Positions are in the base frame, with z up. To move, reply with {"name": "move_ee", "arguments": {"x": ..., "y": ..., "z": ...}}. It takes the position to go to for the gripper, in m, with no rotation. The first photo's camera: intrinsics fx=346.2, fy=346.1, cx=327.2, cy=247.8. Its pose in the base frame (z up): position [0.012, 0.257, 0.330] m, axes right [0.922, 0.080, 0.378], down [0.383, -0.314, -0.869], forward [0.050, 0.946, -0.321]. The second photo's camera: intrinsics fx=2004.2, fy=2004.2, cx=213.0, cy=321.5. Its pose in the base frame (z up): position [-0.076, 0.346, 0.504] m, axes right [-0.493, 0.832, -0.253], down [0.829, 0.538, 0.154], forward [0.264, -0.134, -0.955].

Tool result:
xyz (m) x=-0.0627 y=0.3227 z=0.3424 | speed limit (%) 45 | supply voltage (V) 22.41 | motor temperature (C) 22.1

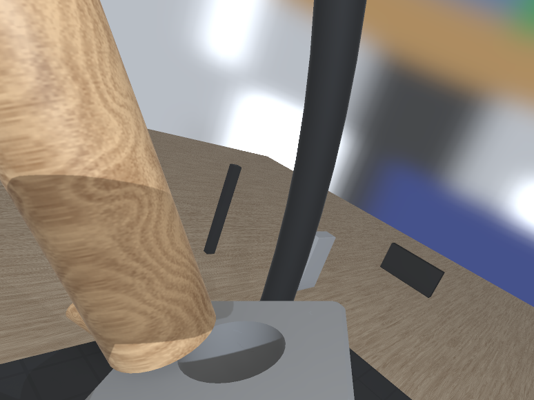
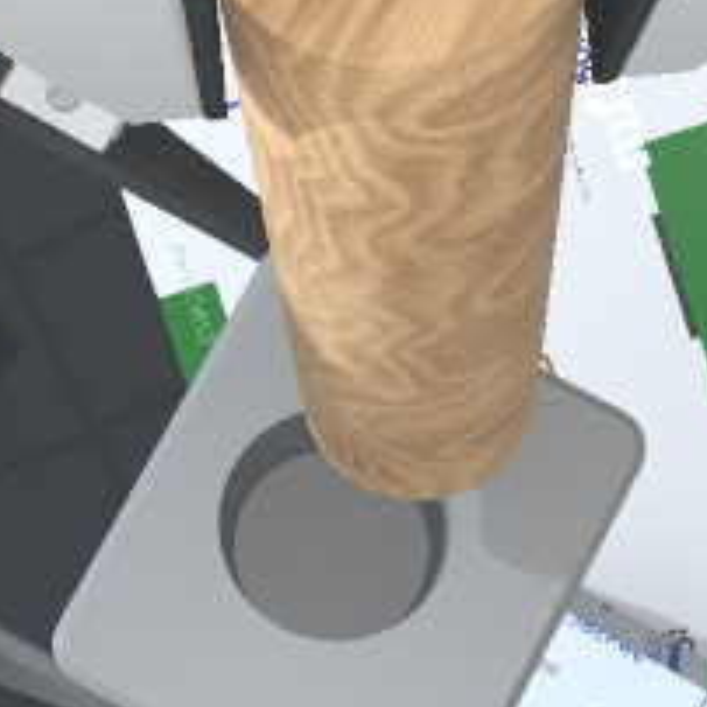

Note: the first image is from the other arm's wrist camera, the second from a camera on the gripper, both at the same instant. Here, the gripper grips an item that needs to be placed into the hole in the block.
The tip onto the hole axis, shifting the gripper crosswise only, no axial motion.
{"name": "move_ee", "arguments": {"x": -0.0446, "y": 0.3231, "z": 0.3498}}

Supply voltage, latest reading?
22.41 V
